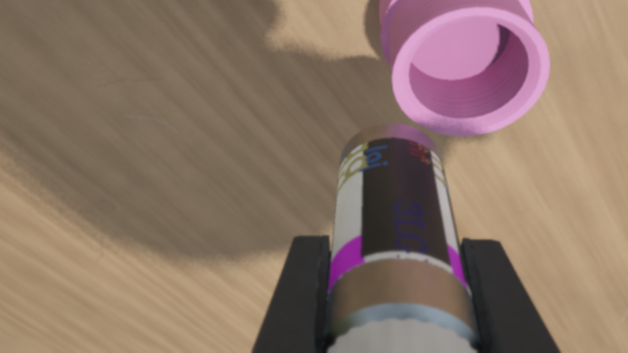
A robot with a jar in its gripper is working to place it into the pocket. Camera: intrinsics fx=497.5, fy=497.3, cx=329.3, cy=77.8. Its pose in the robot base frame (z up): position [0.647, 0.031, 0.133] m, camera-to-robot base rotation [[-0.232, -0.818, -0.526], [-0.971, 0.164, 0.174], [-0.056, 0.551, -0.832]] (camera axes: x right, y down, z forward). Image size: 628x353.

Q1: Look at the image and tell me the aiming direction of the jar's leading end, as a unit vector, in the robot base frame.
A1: [-0.11, 0.01, -0.99]
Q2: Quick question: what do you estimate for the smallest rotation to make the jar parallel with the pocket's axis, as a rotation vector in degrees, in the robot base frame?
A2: [0, -6, 0]
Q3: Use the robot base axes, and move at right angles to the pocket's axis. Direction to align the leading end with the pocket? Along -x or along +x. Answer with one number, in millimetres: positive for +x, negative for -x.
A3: 19
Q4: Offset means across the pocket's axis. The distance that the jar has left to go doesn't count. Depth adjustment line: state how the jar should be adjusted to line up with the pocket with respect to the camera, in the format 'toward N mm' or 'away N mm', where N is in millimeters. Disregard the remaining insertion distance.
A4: toward 19 mm
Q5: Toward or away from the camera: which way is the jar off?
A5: Away from the camera
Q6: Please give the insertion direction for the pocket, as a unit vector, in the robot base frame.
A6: [0.00, 0.00, -1.00]
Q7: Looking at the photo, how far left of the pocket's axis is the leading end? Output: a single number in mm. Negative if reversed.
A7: 21
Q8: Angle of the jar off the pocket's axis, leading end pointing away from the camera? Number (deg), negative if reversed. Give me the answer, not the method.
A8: 6
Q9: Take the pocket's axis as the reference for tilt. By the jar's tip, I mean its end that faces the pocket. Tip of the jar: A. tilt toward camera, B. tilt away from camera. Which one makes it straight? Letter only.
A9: A
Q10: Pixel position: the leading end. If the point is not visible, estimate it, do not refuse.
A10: (390, 161)
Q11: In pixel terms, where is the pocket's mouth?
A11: (469, 77)
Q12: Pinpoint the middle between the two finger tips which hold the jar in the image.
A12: (394, 245)
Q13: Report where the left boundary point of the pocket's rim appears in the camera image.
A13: (410, 87)
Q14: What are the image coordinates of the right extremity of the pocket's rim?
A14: (531, 67)
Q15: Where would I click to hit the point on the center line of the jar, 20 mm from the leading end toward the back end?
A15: (393, 219)
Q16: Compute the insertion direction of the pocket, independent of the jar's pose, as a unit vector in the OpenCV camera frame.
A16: [0.06, -0.55, 0.83]
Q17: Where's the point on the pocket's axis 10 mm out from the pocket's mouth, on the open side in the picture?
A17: (478, 103)
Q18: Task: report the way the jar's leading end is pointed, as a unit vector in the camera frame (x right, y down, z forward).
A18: [0.07, -0.46, 0.89]
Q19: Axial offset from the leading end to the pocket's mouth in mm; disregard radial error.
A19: 3 mm
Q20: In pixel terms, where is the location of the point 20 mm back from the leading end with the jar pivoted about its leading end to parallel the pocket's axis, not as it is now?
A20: (394, 226)
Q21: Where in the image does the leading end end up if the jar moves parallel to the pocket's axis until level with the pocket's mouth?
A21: (389, 153)
